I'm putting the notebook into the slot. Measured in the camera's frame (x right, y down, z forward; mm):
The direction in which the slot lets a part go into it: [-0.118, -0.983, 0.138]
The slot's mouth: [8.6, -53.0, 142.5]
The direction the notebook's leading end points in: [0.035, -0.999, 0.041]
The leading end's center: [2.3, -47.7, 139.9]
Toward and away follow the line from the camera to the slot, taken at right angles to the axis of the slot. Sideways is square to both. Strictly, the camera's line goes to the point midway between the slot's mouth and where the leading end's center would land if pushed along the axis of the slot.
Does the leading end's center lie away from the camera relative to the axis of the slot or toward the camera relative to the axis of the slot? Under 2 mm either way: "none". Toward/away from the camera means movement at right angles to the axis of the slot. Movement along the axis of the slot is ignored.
toward
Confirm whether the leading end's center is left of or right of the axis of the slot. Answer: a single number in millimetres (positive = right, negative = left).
-7
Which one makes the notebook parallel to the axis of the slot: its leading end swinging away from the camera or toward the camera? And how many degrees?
away, 4.8°
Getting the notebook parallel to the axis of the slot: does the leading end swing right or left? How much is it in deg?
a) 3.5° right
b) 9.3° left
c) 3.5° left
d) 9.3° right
b
